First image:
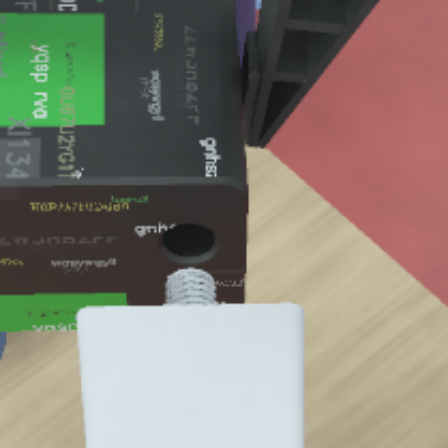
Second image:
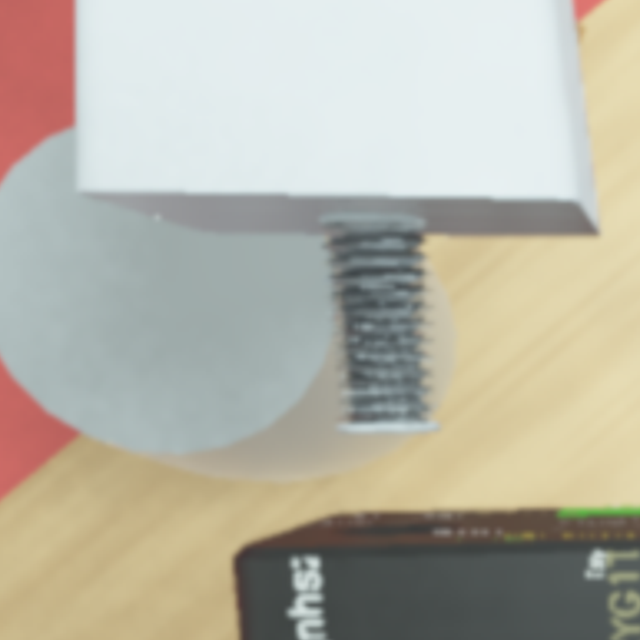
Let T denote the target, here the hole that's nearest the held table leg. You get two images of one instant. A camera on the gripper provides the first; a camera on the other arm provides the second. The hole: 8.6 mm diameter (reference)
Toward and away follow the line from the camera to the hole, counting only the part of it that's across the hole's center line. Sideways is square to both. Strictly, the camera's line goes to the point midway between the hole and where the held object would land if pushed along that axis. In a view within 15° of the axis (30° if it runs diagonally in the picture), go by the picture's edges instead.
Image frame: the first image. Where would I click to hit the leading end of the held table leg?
(190, 282)
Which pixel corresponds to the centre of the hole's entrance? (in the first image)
(188, 244)
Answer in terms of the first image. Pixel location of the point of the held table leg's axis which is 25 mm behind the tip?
(195, 416)
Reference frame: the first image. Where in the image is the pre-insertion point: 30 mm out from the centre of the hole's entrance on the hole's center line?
(194, 401)
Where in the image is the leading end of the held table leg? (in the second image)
(389, 431)
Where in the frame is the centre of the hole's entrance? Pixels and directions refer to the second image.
(396, 529)
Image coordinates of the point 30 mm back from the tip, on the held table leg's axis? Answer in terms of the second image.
(360, 33)
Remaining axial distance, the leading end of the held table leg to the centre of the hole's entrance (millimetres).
7.8 mm
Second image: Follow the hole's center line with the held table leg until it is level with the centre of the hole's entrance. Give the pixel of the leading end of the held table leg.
(396, 529)
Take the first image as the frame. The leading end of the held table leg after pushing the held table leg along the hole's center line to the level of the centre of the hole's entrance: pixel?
(188, 244)
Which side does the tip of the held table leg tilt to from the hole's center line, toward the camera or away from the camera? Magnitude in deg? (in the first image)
0°
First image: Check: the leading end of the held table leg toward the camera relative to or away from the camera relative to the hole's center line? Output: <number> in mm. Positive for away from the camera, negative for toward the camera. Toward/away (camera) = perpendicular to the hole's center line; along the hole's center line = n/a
0.0
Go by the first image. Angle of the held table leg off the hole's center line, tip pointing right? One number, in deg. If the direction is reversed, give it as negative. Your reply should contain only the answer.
0
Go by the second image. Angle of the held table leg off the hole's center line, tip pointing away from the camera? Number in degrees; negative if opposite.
0
